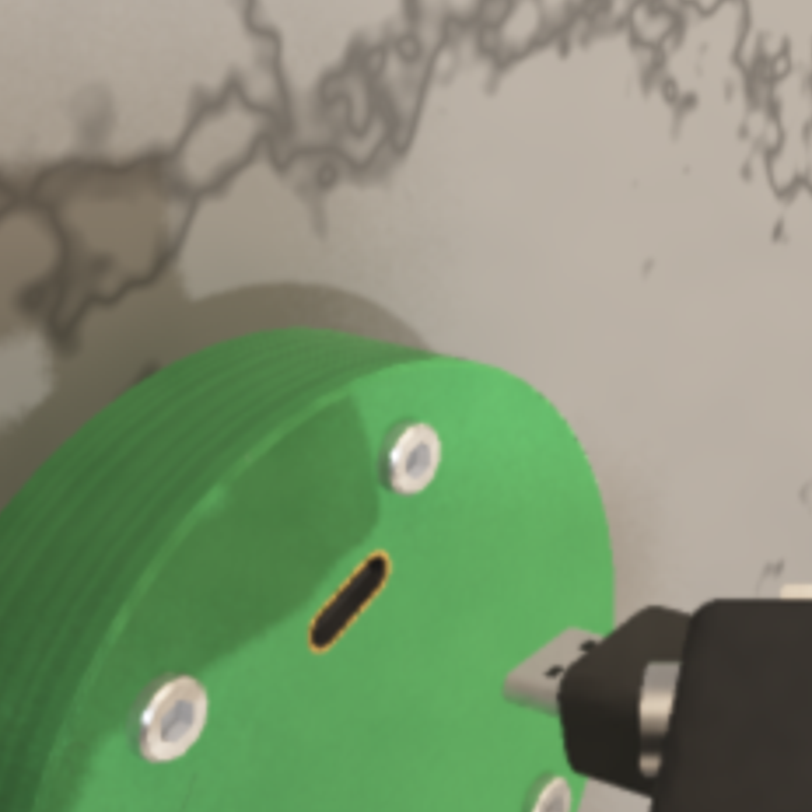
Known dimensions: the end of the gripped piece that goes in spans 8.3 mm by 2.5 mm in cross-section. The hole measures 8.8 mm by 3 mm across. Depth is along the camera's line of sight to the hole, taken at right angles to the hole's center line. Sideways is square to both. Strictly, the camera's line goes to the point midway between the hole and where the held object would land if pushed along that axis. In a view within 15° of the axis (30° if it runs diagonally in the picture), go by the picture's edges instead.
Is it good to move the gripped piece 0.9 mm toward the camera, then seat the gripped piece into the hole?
Not yet. That move goes the wrong way. Tilt the gripped piece's back end 6° away from the camera, pivoting on its tip. Roll it 17° counterclockwise, as seen from its back end. Shift the gripped piece 0.9 mm away from the camera. Then slide it straight in.
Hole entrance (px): (349, 600)
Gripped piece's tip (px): (539, 663)
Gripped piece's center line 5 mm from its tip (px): (591, 679)
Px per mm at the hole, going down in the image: 13.6
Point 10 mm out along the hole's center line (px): (447, 631)
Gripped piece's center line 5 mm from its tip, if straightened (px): (594, 681)
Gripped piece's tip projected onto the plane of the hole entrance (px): (341, 601)
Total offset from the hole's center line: 0.9 mm
